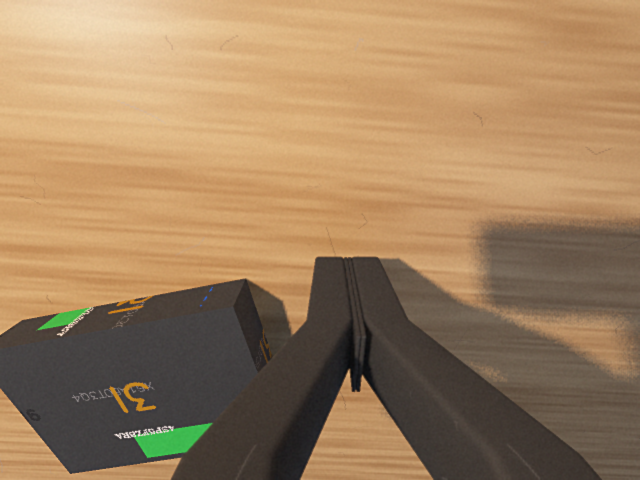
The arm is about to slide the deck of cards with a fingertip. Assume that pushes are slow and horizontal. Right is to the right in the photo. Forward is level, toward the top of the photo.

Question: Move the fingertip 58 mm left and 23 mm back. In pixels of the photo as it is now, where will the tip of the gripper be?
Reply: (186, 334)

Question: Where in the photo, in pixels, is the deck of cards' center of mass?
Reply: (153, 381)

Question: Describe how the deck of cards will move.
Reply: It slides, and turns counterclockwise by about 10° (seen from above).

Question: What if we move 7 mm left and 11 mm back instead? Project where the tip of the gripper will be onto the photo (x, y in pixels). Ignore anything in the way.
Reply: (326, 307)

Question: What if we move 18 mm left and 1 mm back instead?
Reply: (292, 282)
